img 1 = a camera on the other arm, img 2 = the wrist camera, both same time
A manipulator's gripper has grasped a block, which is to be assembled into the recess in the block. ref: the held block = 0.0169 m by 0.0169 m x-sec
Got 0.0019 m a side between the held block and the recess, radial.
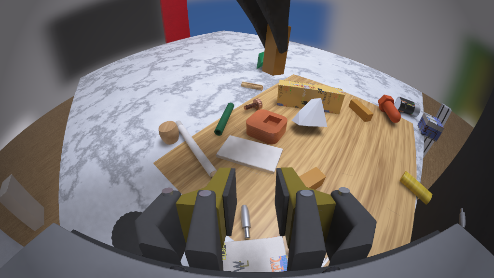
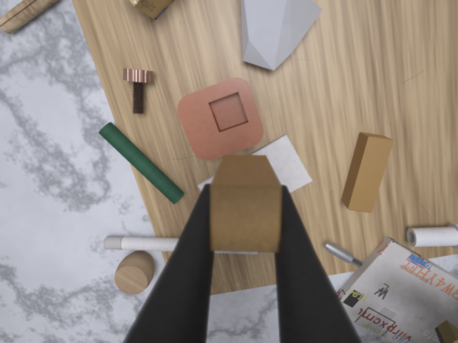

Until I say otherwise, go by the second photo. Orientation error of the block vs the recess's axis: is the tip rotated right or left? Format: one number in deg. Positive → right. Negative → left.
0

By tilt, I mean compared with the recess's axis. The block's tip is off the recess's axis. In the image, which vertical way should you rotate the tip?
Up

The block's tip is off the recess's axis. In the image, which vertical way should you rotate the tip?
Up

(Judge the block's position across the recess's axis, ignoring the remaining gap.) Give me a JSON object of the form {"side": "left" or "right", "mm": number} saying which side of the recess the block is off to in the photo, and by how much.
{"side": "right", "mm": 11}

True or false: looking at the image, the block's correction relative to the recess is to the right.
False

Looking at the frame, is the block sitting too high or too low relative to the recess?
Too low

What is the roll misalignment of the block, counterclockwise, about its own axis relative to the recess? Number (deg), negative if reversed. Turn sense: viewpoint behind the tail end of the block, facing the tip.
-20

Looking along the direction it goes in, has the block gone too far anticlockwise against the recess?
No
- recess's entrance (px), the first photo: (272,120)
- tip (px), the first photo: (272,72)
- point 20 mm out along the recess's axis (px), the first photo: (273,108)
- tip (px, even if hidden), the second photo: (244,174)
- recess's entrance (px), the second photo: (228,112)
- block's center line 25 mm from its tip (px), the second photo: (245,189)
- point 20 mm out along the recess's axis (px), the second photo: (226,116)
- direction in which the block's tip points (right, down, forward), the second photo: [0.05, -0.19, 0.98]
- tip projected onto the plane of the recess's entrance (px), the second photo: (245,138)
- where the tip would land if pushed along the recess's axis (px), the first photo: (269,129)

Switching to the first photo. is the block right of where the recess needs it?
no

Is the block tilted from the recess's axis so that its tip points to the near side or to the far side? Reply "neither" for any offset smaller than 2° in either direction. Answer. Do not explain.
near side

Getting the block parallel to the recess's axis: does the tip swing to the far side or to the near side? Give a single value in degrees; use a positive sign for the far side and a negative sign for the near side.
+4
